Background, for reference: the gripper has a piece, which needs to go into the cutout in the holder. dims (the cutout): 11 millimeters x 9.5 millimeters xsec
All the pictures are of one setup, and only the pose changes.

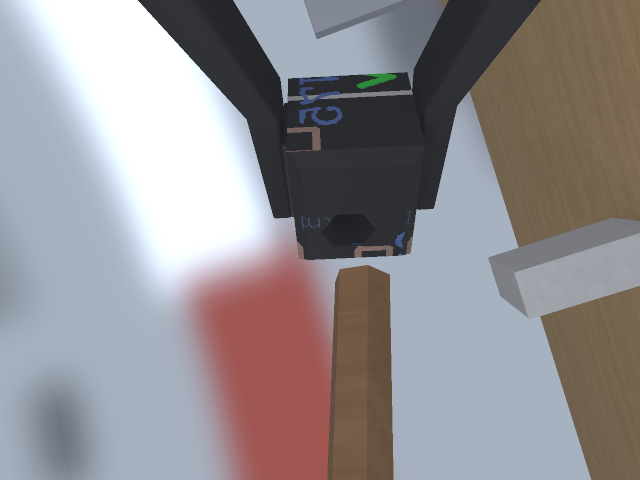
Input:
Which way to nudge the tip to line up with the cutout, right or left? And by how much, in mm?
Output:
1.6 mm left
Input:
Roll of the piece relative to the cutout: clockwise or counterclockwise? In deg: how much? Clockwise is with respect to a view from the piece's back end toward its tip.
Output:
19.9° counterclockwise
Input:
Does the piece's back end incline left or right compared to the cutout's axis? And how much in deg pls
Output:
5.5° left
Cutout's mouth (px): (349, 231)
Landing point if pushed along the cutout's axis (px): (357, 229)

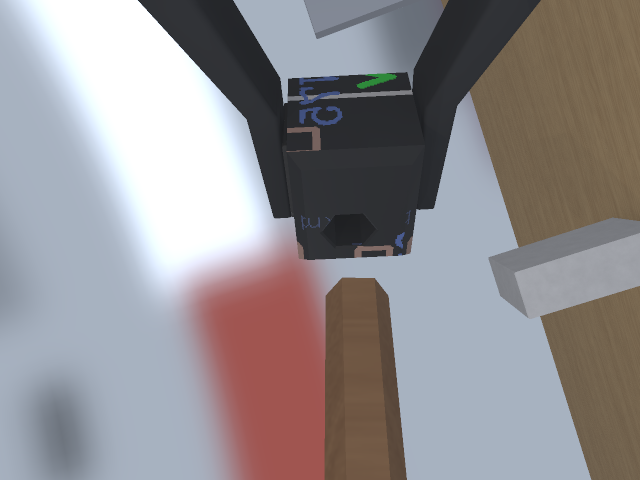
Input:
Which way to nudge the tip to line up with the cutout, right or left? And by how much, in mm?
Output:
0.4 mm left
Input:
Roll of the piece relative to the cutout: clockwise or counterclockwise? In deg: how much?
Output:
2.0° clockwise
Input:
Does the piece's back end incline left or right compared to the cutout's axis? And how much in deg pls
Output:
1.9° left
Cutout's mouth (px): (349, 231)
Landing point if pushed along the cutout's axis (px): (349, 212)

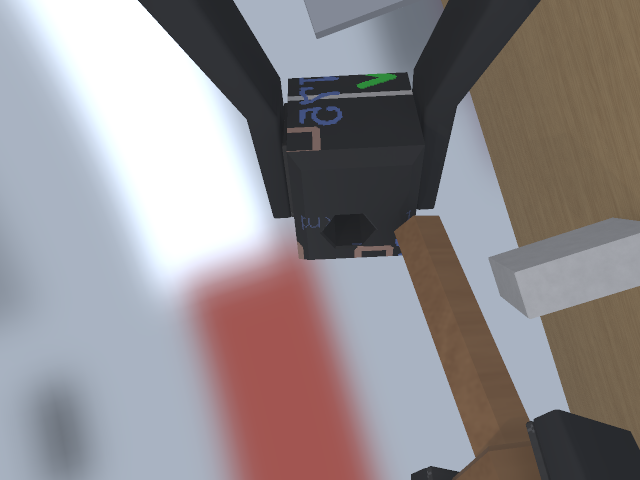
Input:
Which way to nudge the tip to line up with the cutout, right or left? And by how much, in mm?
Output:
13.8 mm left
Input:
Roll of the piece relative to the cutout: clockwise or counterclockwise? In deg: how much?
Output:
13.7° clockwise
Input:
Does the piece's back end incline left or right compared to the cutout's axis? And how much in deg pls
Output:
8.5° right
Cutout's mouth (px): (349, 231)
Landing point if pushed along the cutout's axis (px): (417, 227)

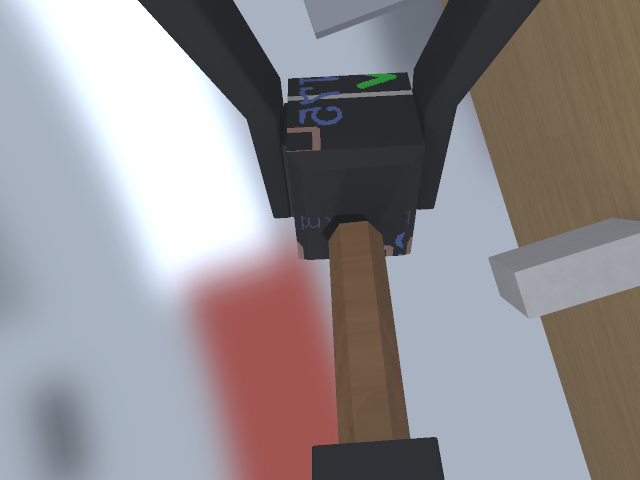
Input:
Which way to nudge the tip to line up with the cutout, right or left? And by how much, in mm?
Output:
1.1 mm left
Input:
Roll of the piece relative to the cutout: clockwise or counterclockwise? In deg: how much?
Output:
4.9° counterclockwise
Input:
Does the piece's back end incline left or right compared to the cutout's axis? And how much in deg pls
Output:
0.0°
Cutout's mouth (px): (349, 231)
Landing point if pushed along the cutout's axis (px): (354, 228)

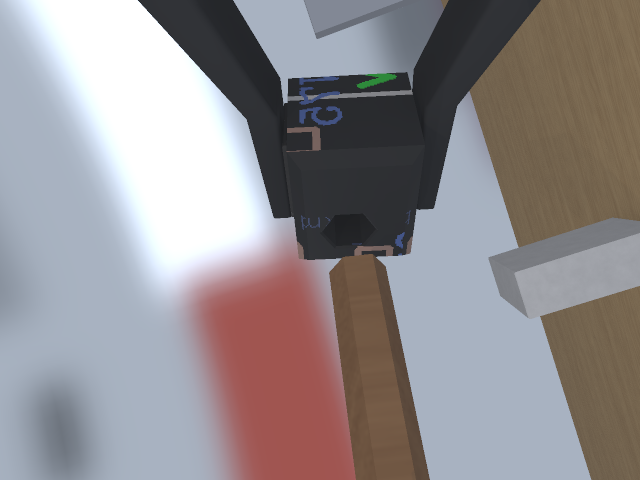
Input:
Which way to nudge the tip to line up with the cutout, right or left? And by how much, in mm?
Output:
0.9 mm left
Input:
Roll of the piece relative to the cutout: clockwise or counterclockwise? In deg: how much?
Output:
0.3° counterclockwise
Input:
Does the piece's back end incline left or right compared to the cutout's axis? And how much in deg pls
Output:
3.6° right
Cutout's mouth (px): (349, 231)
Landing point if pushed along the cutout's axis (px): (353, 226)

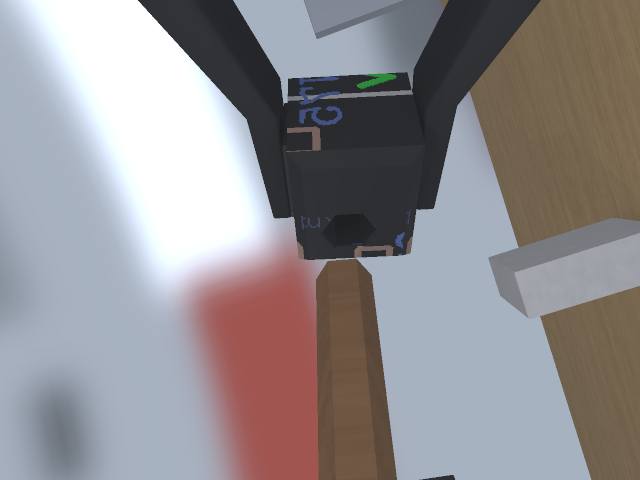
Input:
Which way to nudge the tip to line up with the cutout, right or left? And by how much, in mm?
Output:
1.8 mm right
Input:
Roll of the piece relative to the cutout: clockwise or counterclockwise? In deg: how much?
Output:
3.0° counterclockwise
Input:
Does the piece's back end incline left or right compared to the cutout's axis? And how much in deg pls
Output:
0.0°
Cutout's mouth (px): (349, 231)
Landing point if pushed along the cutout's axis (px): (340, 236)

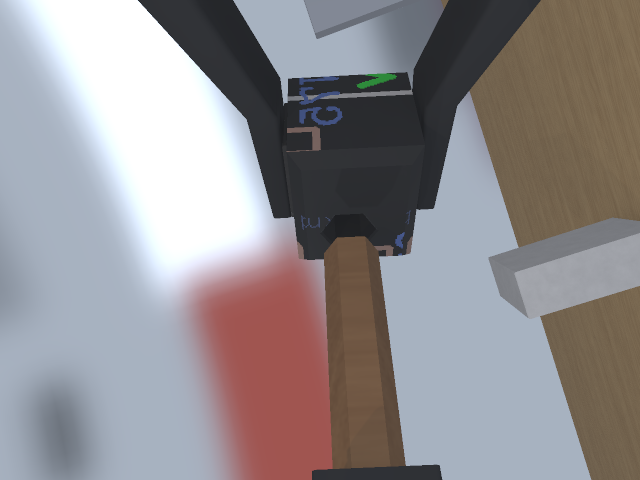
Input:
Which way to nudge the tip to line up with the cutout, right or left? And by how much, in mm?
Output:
0.0 mm
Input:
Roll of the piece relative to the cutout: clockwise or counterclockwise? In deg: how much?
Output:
0.0°
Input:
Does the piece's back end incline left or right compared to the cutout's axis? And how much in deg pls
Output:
0.0°
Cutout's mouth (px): (349, 231)
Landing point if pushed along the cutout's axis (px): (349, 231)

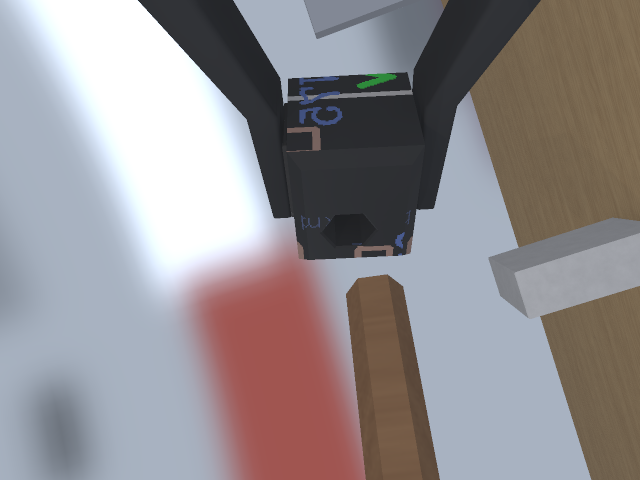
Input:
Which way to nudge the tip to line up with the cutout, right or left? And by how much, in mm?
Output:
3.7 mm left
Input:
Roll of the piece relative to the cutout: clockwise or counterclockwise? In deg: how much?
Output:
6.4° counterclockwise
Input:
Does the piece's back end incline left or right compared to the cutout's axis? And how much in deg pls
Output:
1.6° right
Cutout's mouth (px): (349, 231)
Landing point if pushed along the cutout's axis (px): (367, 232)
